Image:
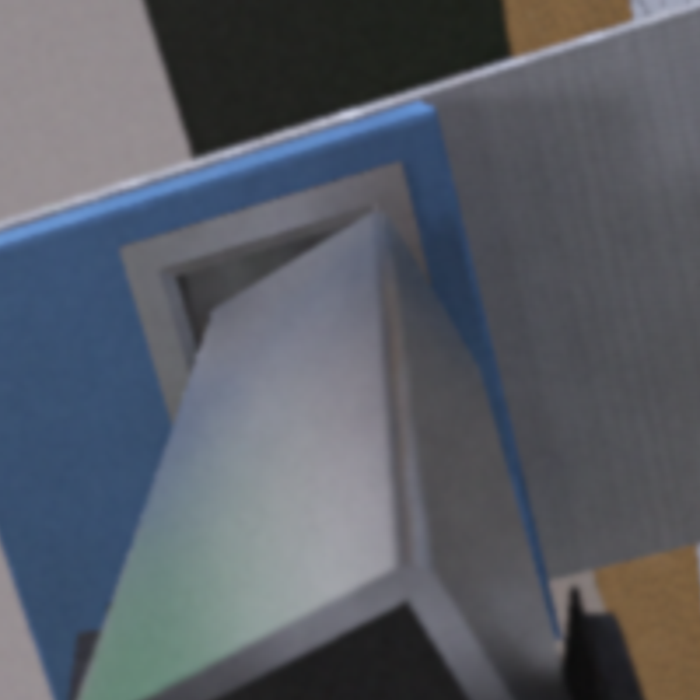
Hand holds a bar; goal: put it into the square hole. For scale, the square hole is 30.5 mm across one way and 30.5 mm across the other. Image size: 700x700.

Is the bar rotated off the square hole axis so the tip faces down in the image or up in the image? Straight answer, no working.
up
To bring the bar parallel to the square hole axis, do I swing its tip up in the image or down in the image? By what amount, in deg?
4 degrees down
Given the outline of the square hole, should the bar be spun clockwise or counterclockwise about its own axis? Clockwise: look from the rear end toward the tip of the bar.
clockwise
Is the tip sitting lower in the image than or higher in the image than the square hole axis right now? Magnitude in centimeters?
0.18 cm higher
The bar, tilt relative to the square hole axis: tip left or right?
right
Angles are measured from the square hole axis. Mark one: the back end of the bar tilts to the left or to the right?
left
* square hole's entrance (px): (295, 344)
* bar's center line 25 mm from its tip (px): (344, 393)
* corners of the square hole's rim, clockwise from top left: (174, 278), (366, 219), (415, 409), (227, 461)
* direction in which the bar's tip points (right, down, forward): [0.16, -0.39, 0.91]
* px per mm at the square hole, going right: 6.5
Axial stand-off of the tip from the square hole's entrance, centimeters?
Unclear when looking along the axis: probably 0.20 to 2.80 cm. A look from the side would settle it.
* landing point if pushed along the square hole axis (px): (341, 333)
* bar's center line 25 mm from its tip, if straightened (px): (352, 380)
